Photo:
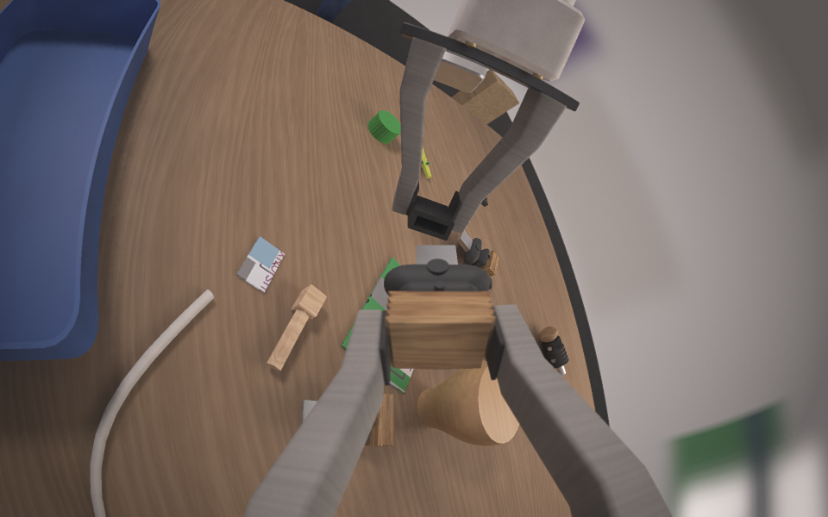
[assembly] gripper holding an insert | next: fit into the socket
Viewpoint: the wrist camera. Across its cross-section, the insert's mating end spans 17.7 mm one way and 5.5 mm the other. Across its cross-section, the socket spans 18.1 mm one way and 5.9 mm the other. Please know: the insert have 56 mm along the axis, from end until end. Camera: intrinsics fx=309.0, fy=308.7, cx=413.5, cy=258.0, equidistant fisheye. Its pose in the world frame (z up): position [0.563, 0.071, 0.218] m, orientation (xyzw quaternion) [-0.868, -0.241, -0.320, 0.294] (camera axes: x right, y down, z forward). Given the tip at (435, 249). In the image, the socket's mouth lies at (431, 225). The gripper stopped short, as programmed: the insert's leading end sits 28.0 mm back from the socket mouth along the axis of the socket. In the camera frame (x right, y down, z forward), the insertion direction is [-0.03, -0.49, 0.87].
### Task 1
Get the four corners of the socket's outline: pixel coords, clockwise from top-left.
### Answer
(417, 215), (448, 226), (444, 235), (413, 225)
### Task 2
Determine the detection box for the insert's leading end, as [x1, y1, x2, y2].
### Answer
[417, 244, 454, 254]
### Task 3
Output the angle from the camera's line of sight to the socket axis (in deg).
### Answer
24°
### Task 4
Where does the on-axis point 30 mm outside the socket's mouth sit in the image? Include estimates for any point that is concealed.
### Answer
(436, 251)
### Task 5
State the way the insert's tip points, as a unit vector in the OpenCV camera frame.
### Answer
[0.03, -0.60, 0.80]
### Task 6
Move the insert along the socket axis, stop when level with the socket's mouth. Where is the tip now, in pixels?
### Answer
(431, 225)
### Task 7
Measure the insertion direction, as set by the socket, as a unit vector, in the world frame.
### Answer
[0.04, 0.92, -0.39]
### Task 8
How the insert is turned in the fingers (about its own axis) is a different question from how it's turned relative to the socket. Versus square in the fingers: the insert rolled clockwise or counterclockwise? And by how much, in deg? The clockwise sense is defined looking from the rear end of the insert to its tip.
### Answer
0°
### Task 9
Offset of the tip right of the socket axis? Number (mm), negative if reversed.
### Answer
0.0
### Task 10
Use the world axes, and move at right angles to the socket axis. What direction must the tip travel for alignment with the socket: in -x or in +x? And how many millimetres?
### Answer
0.0 mm
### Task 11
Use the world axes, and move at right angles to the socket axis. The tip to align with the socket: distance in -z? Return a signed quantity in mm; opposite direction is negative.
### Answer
0.0
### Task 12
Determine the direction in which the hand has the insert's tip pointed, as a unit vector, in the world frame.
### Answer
[-0.01, 0.96, -0.26]
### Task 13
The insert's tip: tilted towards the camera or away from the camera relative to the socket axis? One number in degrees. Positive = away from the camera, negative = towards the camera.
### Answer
-6
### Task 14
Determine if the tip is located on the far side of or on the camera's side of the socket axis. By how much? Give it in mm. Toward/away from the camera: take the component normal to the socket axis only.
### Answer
0.0 mm
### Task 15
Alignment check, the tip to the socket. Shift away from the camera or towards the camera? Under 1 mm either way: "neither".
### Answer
neither
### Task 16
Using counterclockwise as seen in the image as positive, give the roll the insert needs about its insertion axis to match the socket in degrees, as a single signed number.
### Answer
-22
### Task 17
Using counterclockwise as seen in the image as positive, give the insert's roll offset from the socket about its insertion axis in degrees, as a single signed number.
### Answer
22
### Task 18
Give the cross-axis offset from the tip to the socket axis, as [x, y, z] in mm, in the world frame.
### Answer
[0.0, 0.0, 0.0]
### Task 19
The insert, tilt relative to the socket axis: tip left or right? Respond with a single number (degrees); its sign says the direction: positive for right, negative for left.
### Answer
5
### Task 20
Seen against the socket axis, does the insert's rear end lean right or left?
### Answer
left
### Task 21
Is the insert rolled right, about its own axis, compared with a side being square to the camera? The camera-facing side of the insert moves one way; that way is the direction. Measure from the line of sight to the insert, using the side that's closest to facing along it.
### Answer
yes
